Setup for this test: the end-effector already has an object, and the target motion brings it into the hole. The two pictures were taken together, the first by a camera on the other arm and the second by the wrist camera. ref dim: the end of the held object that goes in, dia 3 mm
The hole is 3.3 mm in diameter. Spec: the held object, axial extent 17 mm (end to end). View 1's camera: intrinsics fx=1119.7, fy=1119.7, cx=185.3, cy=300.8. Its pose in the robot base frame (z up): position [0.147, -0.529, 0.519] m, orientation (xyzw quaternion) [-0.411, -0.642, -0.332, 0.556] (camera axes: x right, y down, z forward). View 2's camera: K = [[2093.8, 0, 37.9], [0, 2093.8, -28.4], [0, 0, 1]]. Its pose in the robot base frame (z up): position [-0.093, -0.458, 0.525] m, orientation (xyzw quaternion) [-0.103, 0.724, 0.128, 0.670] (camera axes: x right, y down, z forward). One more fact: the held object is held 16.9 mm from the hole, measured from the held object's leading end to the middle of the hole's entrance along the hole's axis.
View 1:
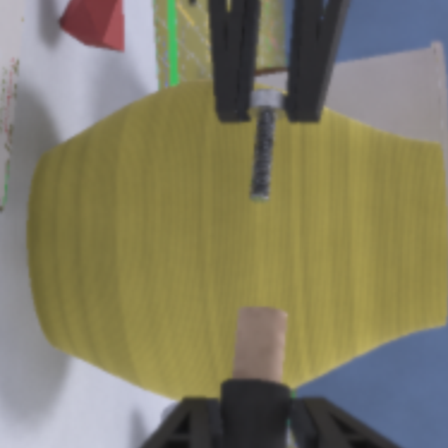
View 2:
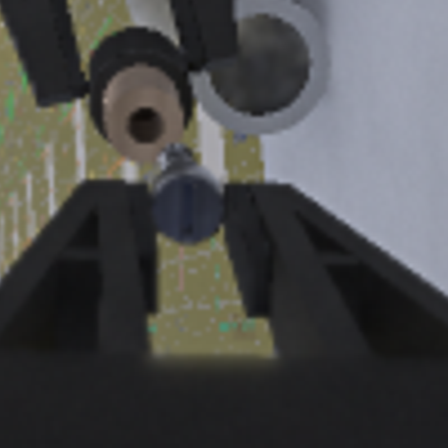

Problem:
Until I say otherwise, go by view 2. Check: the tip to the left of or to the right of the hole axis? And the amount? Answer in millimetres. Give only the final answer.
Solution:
right, 1.9 mm
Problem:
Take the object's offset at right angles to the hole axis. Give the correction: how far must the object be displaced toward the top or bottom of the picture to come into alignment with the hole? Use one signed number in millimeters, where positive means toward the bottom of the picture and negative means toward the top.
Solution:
+0.8 mm
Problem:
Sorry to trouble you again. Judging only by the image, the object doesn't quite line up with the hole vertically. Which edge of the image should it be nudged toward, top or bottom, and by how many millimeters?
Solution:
Bottom, 0.8 mm
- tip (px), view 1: (259, 199)
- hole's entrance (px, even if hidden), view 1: (262, 312)
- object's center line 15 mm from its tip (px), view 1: (267, 105)
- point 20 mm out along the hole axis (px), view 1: (274, 182)
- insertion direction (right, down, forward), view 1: [-0.10, 0.96, -0.25]
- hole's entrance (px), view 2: (145, 125)
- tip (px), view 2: (176, 159)
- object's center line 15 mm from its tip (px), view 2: (186, 204)
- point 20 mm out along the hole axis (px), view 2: (154, 178)
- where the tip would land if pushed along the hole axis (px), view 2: (166, 116)
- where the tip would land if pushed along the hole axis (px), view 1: (248, 310)
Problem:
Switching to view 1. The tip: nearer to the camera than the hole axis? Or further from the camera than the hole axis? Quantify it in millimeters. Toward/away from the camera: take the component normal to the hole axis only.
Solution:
nearer, 0.5 mm
